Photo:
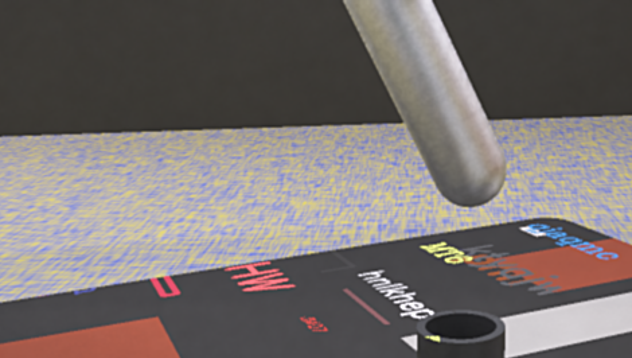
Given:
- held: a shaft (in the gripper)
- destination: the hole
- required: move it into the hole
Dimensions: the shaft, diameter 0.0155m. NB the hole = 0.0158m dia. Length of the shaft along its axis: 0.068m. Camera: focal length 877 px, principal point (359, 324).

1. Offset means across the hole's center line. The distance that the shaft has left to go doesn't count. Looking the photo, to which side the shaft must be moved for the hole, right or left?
Left
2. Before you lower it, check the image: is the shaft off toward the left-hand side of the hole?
No
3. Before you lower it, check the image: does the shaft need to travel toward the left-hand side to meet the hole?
Yes
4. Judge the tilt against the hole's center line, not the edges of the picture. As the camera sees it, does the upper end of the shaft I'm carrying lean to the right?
No
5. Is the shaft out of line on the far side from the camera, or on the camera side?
On the far side from the camera, 4 mm.
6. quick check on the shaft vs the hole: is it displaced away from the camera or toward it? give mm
away from the camera, 4 mm
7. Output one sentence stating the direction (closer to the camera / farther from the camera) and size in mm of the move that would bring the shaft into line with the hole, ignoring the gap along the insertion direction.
Move it 4 mm closer to the camera.
